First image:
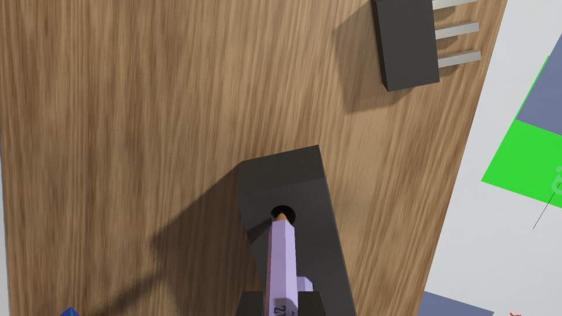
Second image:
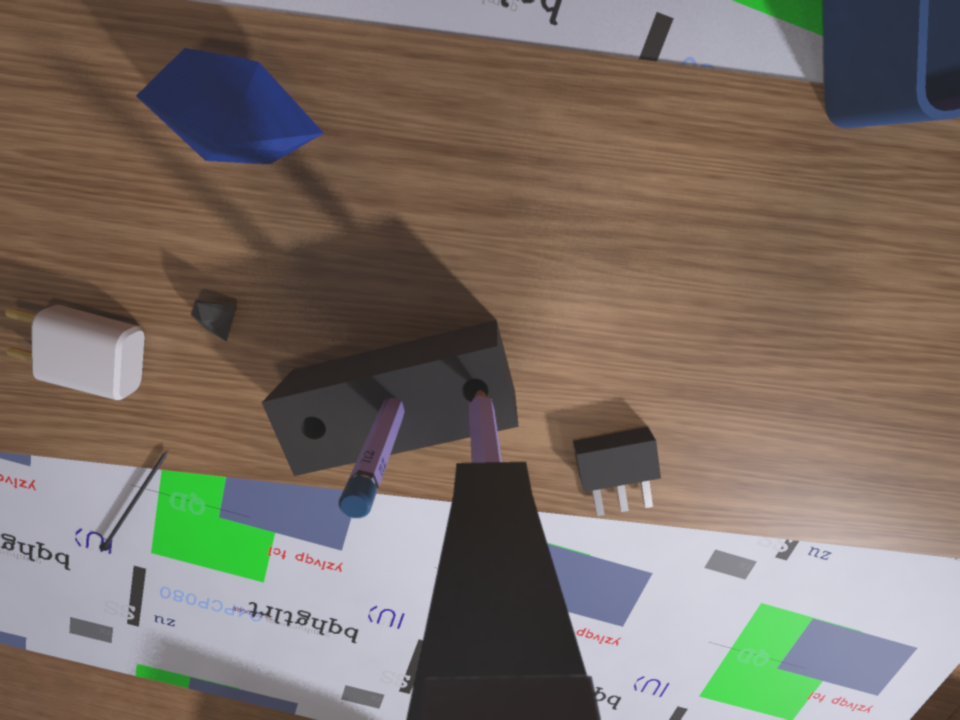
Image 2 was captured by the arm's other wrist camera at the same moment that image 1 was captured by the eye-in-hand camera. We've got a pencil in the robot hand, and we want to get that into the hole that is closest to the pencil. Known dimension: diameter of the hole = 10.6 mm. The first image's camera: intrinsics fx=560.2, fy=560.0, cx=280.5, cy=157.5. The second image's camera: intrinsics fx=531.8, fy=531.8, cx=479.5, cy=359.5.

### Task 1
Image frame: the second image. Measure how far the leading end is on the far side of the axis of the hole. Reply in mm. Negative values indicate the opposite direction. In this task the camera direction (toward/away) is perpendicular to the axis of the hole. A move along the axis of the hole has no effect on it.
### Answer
-1
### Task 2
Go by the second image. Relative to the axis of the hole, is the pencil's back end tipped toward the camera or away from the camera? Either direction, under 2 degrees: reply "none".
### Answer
none
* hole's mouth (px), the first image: (282, 216)
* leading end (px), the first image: (281, 212)
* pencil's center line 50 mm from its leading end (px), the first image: (281, 278)
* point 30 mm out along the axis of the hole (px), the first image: (282, 256)
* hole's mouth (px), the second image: (475, 390)
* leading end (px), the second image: (479, 389)
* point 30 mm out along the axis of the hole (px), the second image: (472, 425)
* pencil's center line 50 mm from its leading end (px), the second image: (486, 453)
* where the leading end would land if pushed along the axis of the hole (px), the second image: (479, 389)
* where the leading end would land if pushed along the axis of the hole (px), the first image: (281, 212)
